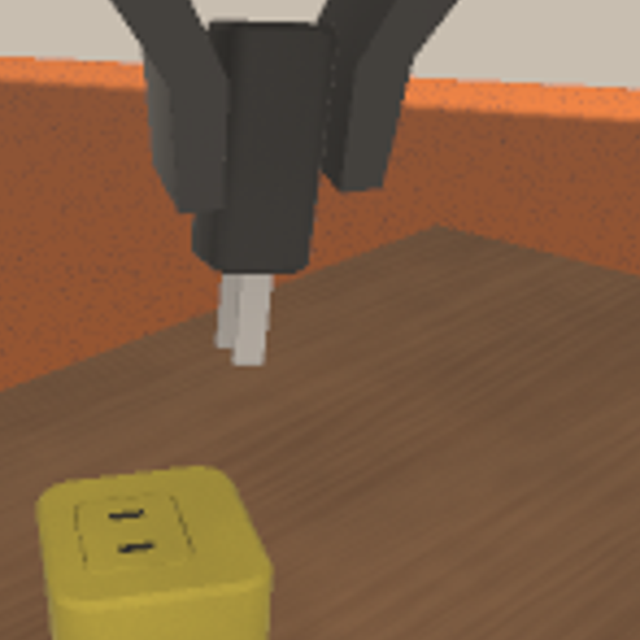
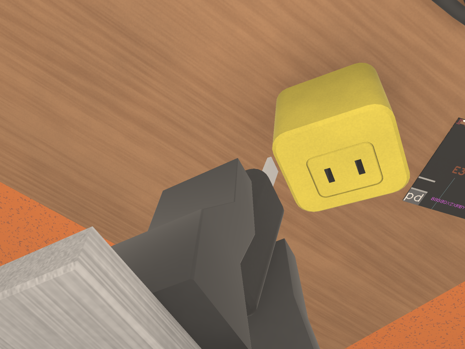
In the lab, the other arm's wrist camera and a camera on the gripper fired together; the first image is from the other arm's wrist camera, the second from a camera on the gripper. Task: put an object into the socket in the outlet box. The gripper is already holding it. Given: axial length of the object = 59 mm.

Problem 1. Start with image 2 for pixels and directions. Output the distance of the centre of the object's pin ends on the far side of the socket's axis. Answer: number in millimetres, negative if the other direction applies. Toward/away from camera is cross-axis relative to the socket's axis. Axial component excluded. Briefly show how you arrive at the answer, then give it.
Image 2: tip at (257, 168), socket at (344, 171)
Image 1: tip at (238, 355), socket at (131, 531)
Let g be the gap along the axis, d the offset away from image 2's camera, and s the offset to the right in image 2
s ≈ -33.1 mm
In image 2 it looks -5.6 mm out along the axis: 0.58 g + 0.8 d + 0.13 s = -5.6
In image 1 it looks 35.4 mm out along the axis: 0.85 g + 0.1 d - 0.52 s = 35.4
Solving: g = 23.6 mm, d = -18.7 mm
Final answer: -18.7
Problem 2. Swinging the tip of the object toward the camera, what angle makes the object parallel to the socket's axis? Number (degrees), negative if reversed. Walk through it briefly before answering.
Tip at (257, 168)
10 mm back along its center line: (250, 183)
If it were straight, that would be at (254, 185)
The difference has a component of 1.5 px toward the camera
At about 2.38 px/mm, that's 1.5 / 2.38 = 0.6 mm
Its tail end leans asin(0.6 / 10) = 3° that way, so its tip points away from the camera
Final answer: 3
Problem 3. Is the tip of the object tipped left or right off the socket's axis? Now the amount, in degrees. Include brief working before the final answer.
Tip at (257, 168)
10 mm back along its center line: (250, 183)
If it were straight, that would be at (254, 185)
The difference has a component of 4.2 px left
At about 2.94 px/mm, that's 4.2 / 2.94 = 1.4 mm
Its tail end leans asin(1.4 / 10) = 8° that way, so its tip points right
Final answer: right, 8°
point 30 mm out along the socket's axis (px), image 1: (124, 393)
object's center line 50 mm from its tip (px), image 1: (265, 81)
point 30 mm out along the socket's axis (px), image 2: (352, 219)
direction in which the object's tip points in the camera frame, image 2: [0.27, -0.53, 0.81]
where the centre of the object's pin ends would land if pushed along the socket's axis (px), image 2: (261, 135)
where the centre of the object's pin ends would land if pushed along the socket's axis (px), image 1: (235, 455)
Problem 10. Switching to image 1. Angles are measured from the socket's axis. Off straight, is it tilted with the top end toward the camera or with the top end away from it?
Top away
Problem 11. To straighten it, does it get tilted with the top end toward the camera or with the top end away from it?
Top toward
